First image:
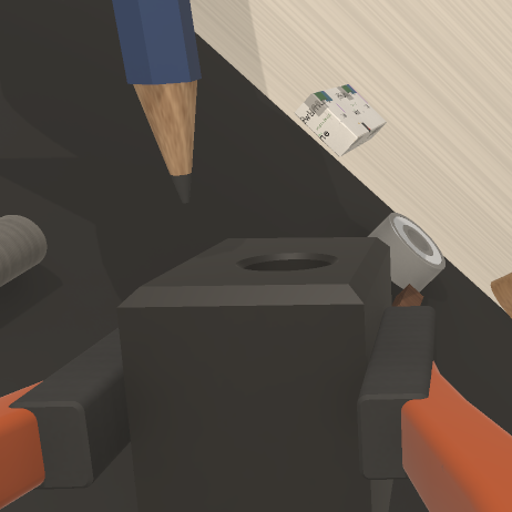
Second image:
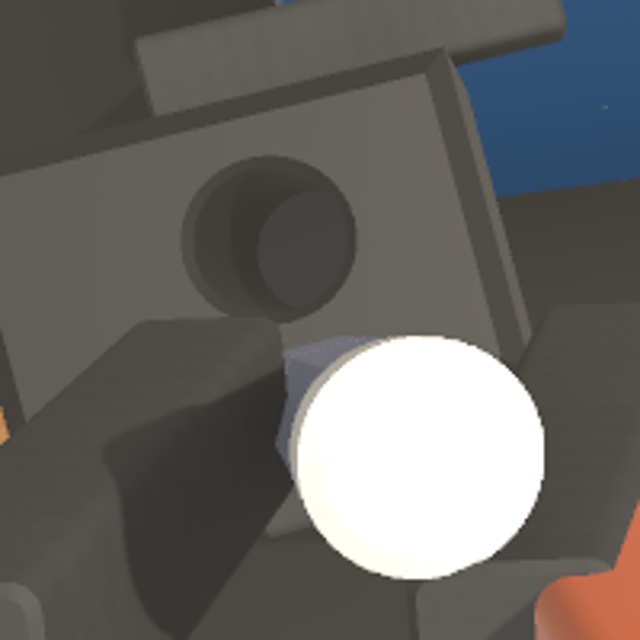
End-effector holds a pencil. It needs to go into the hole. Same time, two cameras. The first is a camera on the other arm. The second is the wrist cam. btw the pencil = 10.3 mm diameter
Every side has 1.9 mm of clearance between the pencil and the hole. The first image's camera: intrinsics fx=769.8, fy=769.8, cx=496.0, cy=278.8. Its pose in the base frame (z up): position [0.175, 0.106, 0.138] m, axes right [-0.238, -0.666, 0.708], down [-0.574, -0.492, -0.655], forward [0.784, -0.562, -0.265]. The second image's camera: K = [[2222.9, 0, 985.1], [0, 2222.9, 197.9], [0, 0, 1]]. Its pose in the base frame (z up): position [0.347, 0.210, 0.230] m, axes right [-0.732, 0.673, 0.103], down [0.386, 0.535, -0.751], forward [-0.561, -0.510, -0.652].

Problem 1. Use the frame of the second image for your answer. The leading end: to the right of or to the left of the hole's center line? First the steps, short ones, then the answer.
Leading end at x=312, y=391, hole at x=269, y=240
Gap along the axis ≈ 9.7 mm
Pushed straight in, it lands at x=325, y=387
Its miss has a component of 57.8 px to the right
Scale that way ≈ 11.04 px/mm
Offset = 57.8 / 11.04 = 5.2 mm
Final answer: right
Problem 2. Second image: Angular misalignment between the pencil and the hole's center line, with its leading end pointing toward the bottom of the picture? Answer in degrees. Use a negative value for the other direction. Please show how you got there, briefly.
Leading end at x=312, y=391
50 mm back along its center line: x=343, y=409
If it were straight, that would be at x=226, y=418
The difference has a component of 7.4 px toward the top of the picture
At about 14.7 px/mm, that's 7.4 / 14.7 = 0.5 mm
Its rear end leans asin(0.5 / 50) = 1° that way, so its leading end points toward the bottom of the picture
Final answer: 1
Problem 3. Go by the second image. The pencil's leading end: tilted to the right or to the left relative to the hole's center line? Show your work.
Leading end at x=312, y=391
50 mm back along its center line: x=343, y=409
If it were straight, that would be at x=226, y=418
The difference has a component of 115.3 px to the right
At about 15.23 px/mm, that's 115.3 / 15.23 = 7.6 mm
Its rear end leans asin(7.6 / 50) = 9° that way, so its leading end points to the left
Final answer: left
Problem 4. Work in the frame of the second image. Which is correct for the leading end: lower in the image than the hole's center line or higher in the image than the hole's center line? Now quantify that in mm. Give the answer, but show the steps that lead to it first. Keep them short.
Leading end at x=312, y=391, hole at x=269, y=240
Gap along the axis ≈ 9.7 mm
Pushed straight in, it lands at x=325, y=387
Its miss has a component of 147.0 px toward the bottom of the picture
Scale that way ≈ 10.63 px/mm
Offset = 147.0 / 10.63 = 13.8 mm
Final answer: lower, 13.8 mm
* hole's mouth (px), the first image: x=287, y=261
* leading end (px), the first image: x=185, y=202
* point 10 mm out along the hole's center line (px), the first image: x=284, y=198
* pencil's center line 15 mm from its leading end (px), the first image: x=169, y=103
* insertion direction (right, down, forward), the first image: [0.00, 0.98, 0.21]
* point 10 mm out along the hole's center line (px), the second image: x=254, y=236
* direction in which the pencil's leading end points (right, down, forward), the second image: [-0.33, 0.06, 0.94]
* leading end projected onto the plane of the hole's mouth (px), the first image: x=191, y=264
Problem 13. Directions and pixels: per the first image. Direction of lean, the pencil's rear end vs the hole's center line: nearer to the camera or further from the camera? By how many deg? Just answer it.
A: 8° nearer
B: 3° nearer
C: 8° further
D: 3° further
A
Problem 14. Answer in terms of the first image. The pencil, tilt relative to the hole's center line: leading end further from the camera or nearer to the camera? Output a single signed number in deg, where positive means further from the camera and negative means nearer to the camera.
8
